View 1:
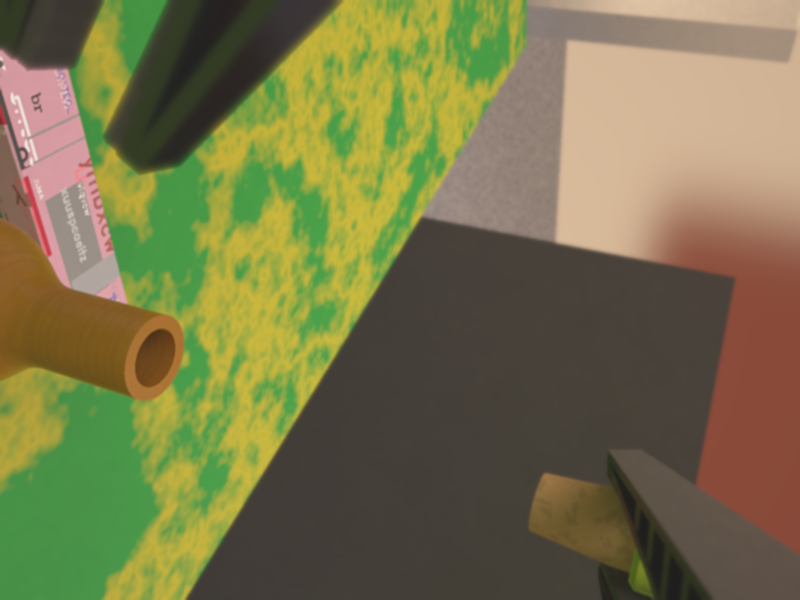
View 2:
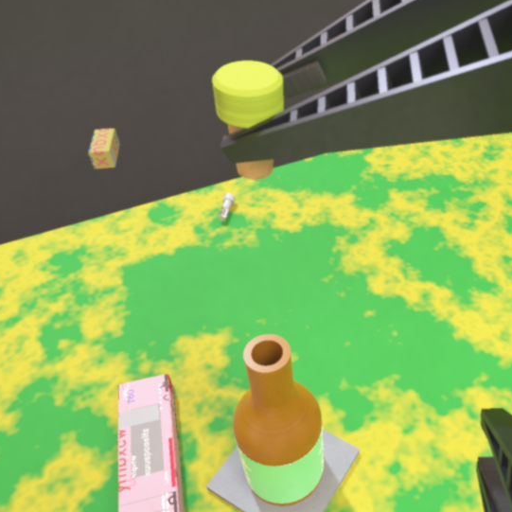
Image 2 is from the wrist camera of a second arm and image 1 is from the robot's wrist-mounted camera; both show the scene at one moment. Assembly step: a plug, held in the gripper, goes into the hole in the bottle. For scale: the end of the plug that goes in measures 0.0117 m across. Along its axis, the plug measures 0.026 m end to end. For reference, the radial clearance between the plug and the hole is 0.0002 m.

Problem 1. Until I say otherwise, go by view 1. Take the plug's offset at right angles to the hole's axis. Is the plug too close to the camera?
Yes.

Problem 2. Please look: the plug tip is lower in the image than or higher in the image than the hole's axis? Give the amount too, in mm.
Lower, 4.6 mm

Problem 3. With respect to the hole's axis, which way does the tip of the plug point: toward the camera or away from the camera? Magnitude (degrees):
Away, 2°
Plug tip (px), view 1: (538, 501)
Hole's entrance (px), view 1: (155, 357)
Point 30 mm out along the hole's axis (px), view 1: (285, 396)
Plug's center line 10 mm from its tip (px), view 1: (599, 521)
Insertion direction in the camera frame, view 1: [-0.91, -0.22, 0.34]
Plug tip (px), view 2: (255, 169)
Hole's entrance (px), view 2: (267, 352)
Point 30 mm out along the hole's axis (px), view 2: (258, 300)
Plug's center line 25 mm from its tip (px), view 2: (247, 79)
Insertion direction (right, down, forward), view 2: [-0.01, 0.67, 0.74]
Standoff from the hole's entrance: 79.9 mm
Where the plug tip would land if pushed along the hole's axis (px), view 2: (278, 346)
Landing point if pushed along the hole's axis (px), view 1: (142, 378)

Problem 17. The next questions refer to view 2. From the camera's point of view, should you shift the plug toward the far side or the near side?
The near side

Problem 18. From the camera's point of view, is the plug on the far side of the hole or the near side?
The far side
